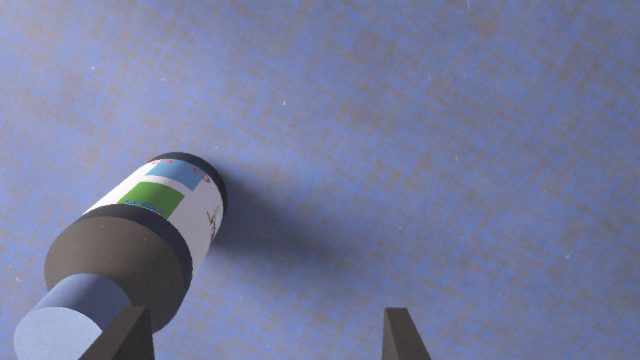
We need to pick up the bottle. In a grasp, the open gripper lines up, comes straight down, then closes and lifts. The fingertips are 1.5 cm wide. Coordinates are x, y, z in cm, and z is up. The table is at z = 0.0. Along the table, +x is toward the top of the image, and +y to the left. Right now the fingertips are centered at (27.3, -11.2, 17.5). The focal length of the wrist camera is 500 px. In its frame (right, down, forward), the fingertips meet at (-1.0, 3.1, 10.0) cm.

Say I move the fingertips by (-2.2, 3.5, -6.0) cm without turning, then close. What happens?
A finger hits the bottle on the way in.
